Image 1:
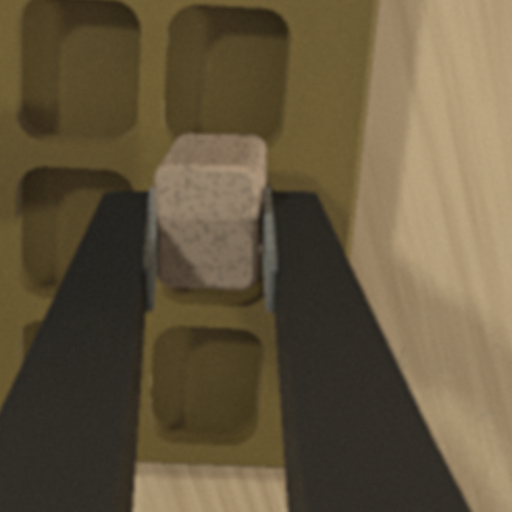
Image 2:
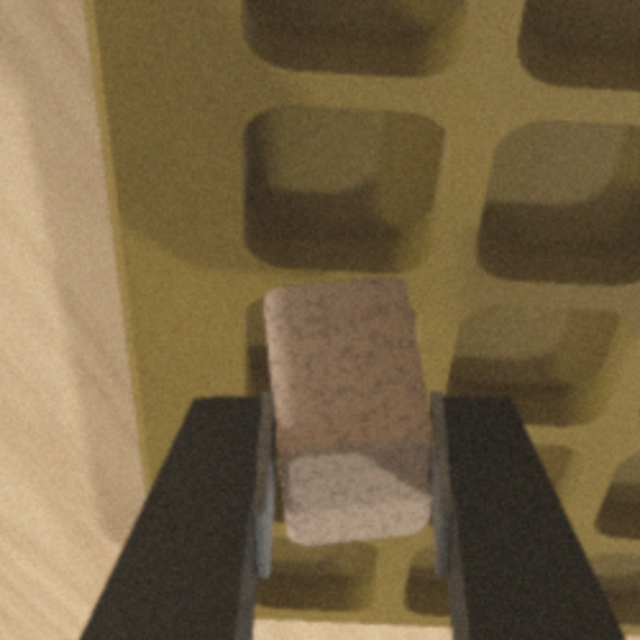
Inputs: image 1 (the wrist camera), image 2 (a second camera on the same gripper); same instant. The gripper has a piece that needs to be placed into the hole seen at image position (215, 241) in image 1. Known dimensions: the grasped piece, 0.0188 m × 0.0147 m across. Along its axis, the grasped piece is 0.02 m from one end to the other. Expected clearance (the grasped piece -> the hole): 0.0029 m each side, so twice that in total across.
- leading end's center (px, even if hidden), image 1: [220, 189]
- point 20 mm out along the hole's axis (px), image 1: [219, 285]
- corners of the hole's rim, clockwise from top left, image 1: [160, 172], [279, 178], [268, 308], [154, 303]
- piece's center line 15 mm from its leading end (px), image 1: [209, 217]
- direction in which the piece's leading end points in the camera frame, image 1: [0.12, -0.30, 0.95]
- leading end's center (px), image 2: [336, 332]
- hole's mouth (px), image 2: [343, 195]
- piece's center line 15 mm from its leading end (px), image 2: [352, 451]
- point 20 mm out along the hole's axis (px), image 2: [337, 354]
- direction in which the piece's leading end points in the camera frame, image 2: [-0.12, -0.84, 0.54]
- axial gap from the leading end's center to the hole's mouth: 8.3 mm
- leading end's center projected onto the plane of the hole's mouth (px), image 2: [338, 270]
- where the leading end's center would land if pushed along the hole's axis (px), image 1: [219, 175]

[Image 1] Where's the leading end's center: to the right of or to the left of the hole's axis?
right

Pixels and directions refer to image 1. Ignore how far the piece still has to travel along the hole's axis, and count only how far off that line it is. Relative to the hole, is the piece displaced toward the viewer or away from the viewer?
Toward the viewer

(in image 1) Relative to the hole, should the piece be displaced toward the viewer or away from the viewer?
Away from the viewer

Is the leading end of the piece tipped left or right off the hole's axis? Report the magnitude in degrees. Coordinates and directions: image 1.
right, 8°

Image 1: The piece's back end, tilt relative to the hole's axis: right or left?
left

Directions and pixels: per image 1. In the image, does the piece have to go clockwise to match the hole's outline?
Yes.

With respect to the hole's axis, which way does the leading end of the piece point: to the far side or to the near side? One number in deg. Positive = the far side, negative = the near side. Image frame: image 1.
1
